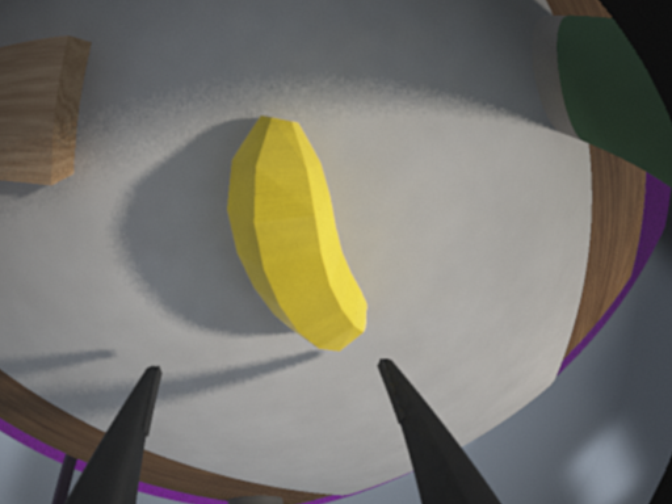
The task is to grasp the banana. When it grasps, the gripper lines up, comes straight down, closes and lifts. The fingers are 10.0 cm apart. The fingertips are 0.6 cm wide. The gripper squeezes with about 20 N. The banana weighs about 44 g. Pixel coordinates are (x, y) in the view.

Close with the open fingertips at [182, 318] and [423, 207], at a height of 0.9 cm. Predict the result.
It's held firmly, and lifts cleanly.
